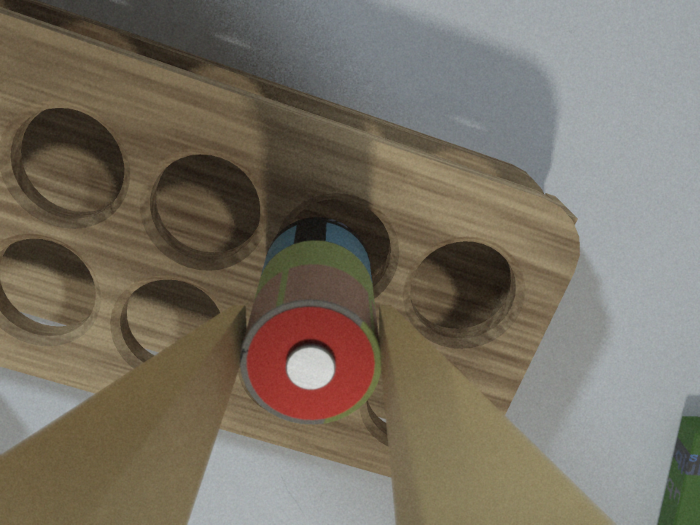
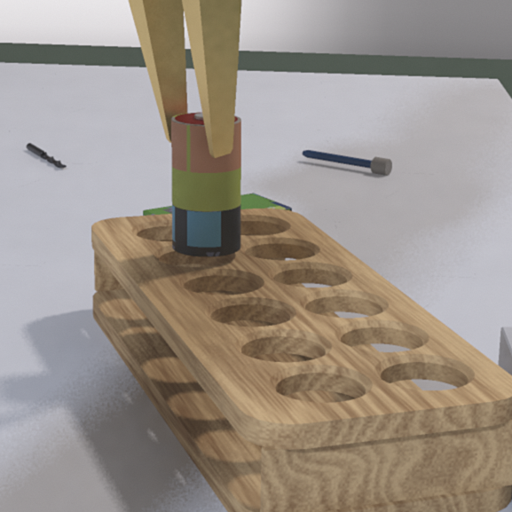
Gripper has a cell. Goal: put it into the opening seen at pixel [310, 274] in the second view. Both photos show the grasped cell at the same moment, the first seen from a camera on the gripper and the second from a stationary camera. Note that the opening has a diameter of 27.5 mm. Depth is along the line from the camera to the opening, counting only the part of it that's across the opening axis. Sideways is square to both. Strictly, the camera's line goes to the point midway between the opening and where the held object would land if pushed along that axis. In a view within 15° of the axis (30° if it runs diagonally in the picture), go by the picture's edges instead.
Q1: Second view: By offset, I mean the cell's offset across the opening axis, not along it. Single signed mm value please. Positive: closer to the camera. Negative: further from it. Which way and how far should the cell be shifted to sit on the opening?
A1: 19.3
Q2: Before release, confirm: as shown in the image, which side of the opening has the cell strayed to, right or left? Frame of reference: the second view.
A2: Left
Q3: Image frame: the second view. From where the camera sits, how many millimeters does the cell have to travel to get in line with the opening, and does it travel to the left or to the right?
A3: 39.2 mm, to the right
